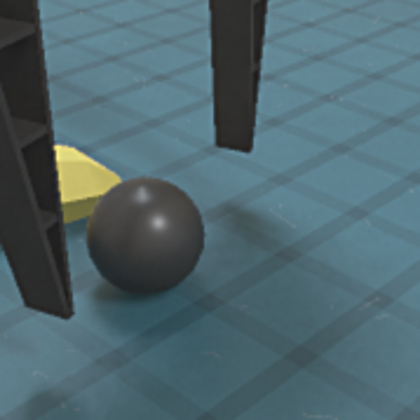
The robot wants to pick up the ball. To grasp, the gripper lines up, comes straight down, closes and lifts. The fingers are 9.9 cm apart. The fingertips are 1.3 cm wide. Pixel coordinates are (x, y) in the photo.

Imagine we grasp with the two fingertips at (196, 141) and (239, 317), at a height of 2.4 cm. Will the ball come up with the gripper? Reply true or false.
false
